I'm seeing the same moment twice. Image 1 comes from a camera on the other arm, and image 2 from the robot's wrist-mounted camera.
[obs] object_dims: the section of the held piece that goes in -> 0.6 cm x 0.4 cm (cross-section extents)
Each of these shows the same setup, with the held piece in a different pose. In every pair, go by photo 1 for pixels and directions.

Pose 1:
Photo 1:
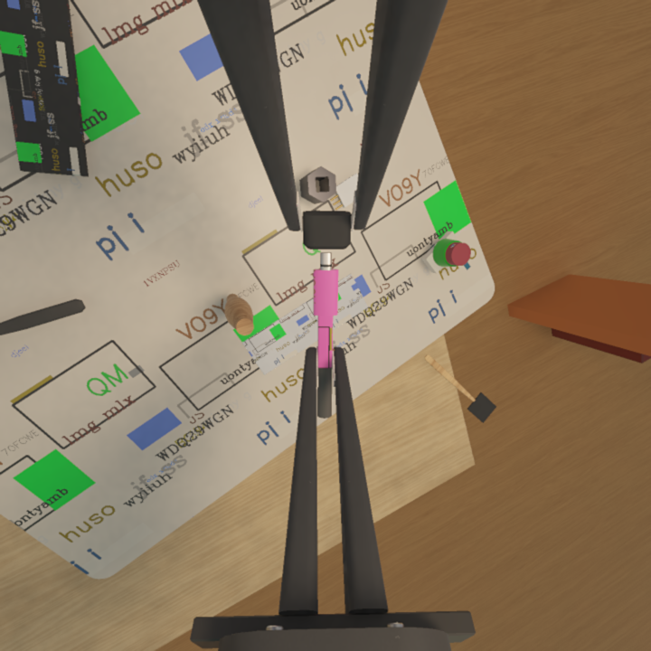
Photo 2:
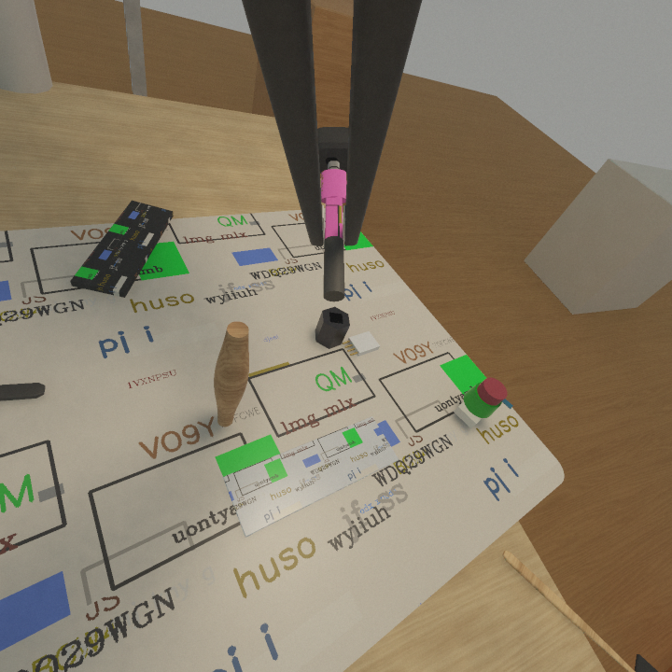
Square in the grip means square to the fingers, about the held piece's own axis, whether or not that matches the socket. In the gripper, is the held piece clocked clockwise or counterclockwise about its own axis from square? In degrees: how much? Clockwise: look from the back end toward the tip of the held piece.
0°
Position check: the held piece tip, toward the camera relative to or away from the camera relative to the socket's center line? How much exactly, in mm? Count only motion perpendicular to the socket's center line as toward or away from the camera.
Toward, 0.3 mm
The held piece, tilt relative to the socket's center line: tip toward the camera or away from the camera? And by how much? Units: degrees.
Away, 5°
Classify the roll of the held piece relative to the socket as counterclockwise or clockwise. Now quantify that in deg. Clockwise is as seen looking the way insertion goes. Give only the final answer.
Counterclockwise, 1°
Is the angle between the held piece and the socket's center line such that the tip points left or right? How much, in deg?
0°
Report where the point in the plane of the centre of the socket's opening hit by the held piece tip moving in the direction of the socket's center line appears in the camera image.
(326, 246)
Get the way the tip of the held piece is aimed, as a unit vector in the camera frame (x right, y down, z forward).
[0.01, -0.93, -0.36]

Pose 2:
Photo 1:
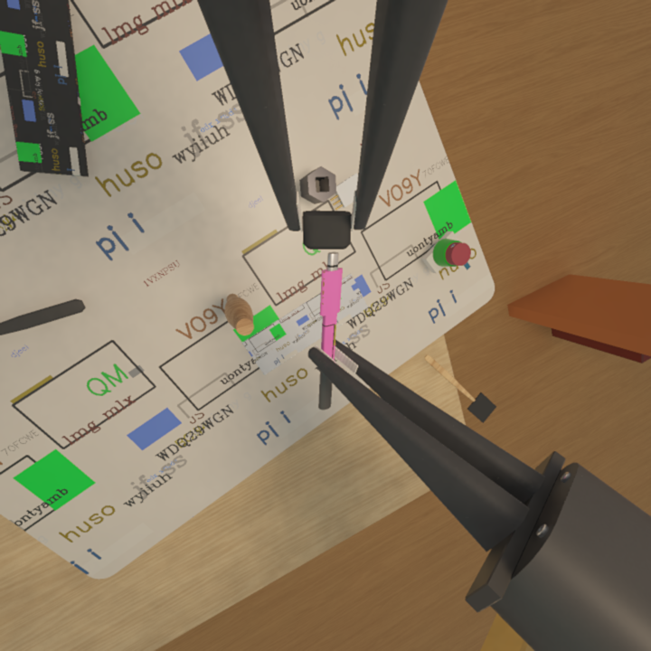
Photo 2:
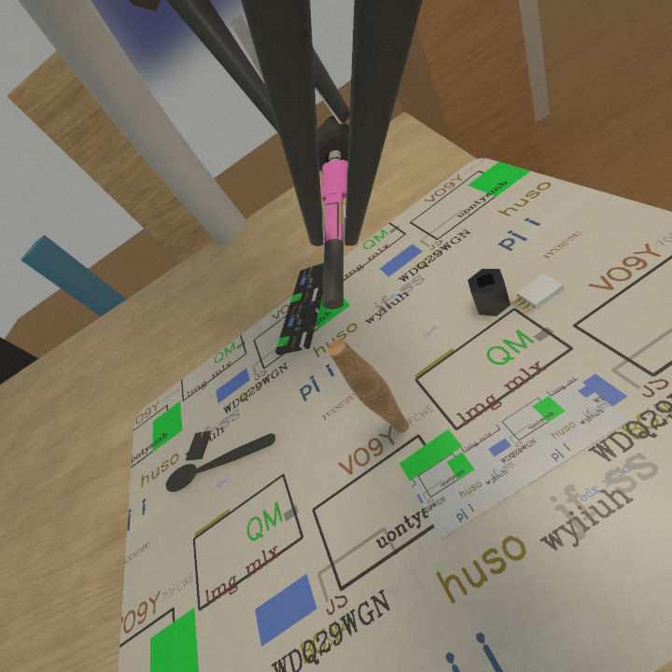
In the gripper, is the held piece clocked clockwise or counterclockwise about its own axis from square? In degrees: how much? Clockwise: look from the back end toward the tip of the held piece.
Counterclockwise, 12°
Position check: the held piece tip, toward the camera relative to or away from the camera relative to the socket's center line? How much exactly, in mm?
Toward, 0.8 mm
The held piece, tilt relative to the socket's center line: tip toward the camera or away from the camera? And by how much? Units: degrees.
Toward, 1°
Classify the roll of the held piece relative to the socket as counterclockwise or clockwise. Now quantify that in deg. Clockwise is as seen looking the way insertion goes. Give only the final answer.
Clockwise, 33°
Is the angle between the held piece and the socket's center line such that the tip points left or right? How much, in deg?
Right, 2°
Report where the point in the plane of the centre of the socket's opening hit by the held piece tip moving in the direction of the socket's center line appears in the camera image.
(333, 246)
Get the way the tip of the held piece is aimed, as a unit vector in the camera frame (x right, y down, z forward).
[0.04, -0.89, -0.45]

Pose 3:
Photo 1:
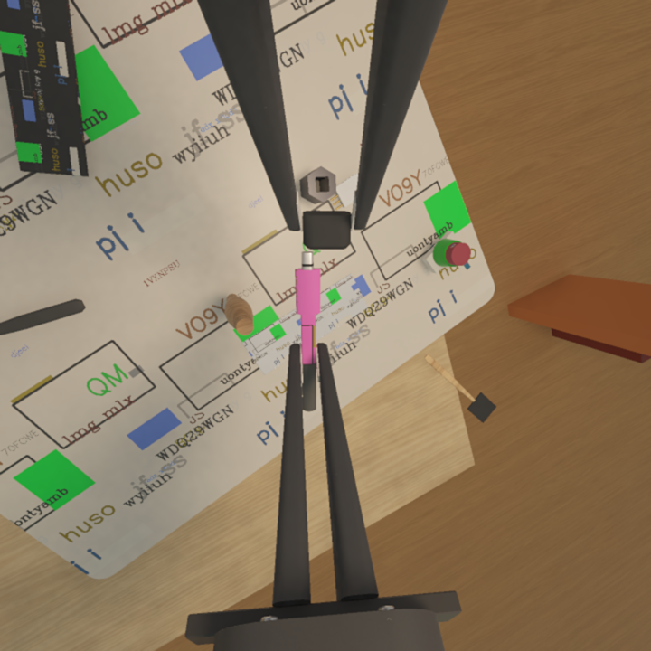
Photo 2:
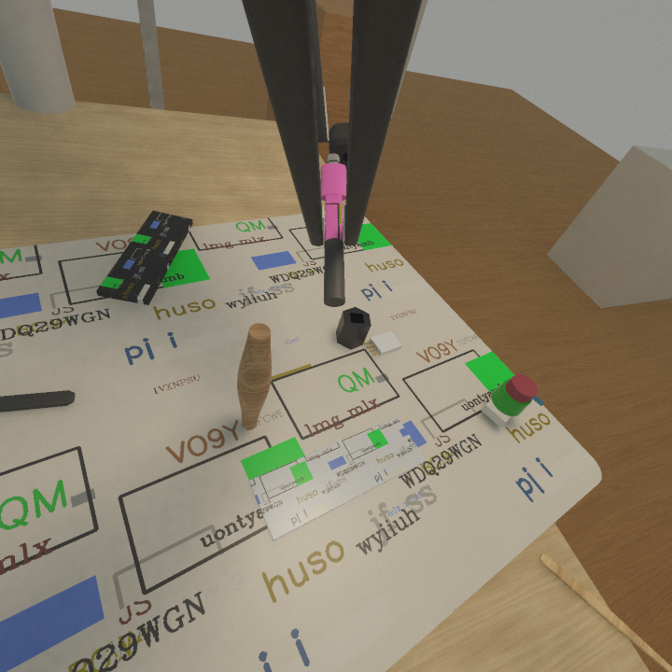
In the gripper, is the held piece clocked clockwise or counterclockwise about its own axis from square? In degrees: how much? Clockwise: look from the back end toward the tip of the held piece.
0°
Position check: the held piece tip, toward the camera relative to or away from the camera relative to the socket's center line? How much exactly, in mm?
Toward, 2.1 mm
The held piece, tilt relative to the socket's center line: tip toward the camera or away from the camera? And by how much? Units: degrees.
0°
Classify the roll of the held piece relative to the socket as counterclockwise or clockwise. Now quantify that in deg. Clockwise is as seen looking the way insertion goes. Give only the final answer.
Clockwise, 3°
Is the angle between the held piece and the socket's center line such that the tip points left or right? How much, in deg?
0°
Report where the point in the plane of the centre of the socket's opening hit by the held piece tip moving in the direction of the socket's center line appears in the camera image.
(307, 247)
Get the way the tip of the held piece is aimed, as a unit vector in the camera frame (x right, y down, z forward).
[0.01, -0.90, -0.43]
